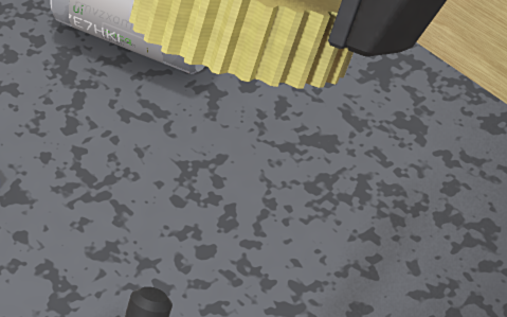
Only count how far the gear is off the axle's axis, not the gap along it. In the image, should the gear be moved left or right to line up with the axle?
Left
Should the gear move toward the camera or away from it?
toward
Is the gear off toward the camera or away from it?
away
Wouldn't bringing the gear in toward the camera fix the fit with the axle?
Yes
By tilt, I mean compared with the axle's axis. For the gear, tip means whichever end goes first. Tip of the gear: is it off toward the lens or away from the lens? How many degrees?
Away from the lens, 2.5°
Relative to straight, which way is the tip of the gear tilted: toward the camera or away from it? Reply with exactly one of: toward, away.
away
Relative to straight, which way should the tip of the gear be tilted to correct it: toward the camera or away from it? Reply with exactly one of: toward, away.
toward
